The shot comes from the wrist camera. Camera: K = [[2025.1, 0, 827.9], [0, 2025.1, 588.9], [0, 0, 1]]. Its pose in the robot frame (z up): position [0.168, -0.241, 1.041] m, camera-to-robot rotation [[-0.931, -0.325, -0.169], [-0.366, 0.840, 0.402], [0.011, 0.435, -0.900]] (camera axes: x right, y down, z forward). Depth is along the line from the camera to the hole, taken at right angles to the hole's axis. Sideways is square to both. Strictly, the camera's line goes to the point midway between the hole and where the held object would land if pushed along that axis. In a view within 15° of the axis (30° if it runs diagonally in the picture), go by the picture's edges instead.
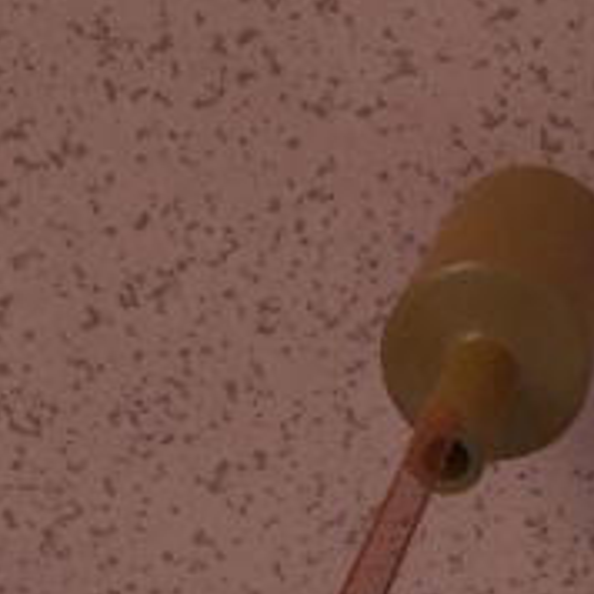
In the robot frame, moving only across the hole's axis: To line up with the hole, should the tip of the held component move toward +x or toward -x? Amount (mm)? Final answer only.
1.7 mm -x
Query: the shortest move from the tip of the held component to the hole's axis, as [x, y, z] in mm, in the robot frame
[-1.7, 5.9, 0.0]
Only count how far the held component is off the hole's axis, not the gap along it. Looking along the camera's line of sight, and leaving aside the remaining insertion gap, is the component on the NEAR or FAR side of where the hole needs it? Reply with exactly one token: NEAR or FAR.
NEAR
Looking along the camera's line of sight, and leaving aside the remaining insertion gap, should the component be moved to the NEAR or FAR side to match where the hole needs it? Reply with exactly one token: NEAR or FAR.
FAR
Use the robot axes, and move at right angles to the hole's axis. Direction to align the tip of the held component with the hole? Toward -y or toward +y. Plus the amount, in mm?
5.9 mm +y
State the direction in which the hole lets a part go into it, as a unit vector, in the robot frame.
[0.00, 0.00, -1.00]
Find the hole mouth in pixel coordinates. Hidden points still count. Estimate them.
(445, 459)
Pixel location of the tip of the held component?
(442, 419)
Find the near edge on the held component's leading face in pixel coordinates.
(449, 403)
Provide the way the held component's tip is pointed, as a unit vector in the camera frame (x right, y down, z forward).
[-0.01, -0.44, 0.90]
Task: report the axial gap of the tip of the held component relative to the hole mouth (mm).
2.3
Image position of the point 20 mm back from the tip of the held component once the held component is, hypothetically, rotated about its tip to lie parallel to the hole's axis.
(414, 484)
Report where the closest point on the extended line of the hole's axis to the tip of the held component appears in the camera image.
(442, 466)
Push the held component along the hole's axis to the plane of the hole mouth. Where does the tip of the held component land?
(446, 412)
